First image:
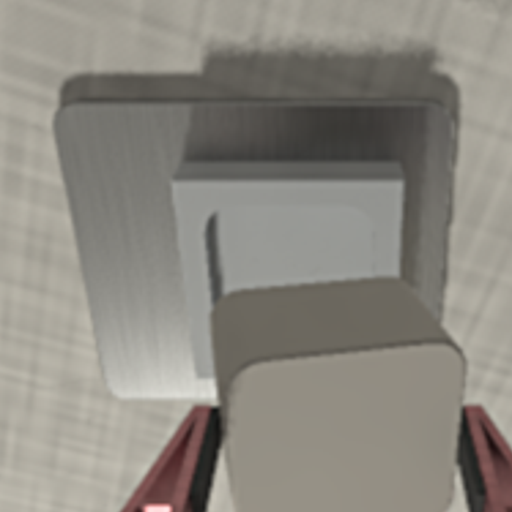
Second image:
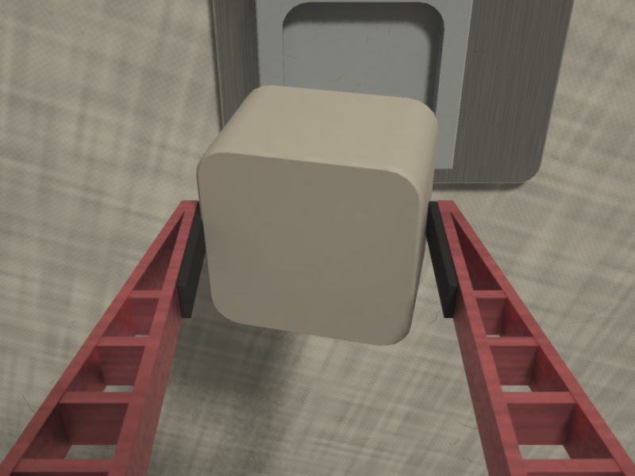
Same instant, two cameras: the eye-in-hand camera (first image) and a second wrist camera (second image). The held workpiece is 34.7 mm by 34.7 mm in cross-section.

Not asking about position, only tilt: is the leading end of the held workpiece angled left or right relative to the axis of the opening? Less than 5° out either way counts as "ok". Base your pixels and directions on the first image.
Left
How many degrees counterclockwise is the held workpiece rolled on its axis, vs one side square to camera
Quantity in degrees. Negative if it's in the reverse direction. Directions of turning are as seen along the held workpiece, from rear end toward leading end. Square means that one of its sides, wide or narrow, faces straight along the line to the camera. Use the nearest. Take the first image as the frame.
-19
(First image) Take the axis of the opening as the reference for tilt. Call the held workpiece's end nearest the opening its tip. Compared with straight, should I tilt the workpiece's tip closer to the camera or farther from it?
Closer to the camera.
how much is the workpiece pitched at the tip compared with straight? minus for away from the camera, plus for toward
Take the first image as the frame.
-2°
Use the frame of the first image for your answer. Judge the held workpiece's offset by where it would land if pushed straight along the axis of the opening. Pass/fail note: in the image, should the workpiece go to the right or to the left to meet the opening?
To the left
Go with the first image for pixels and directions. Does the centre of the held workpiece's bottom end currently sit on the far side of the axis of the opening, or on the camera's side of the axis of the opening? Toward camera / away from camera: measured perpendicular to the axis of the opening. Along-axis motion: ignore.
Camera's side
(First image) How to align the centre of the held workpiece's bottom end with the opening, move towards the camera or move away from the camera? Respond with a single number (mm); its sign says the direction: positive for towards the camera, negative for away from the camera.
-2.3
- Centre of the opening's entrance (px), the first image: [291, 287]
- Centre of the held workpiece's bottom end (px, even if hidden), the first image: [315, 375]
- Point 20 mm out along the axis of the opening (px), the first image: [286, 327]
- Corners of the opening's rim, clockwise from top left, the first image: [201, 206], [375, 206], [371, 359], [217, 359]
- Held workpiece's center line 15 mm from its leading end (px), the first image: [335, 420]
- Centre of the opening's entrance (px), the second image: [361, 80]
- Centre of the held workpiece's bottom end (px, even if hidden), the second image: [337, 178]
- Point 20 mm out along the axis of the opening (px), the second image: [366, 118]
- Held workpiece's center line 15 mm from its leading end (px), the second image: [319, 222]
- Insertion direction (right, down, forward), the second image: [0.00, -0.57, 0.82]
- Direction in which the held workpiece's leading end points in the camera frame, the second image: [0.23, -0.56, 0.80]
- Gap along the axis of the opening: 42.1 mm
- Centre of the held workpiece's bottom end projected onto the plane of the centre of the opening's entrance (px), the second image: [333, 87]
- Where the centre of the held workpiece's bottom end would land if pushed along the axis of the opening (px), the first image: [320, 280]
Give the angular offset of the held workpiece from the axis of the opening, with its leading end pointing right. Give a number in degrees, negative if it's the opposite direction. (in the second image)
13
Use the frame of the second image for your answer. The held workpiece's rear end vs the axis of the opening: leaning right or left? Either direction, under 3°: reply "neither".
Left
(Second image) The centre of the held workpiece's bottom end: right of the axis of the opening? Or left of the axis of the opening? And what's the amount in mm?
6.5 mm left
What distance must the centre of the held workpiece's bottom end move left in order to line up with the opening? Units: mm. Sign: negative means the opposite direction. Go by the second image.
-6.5
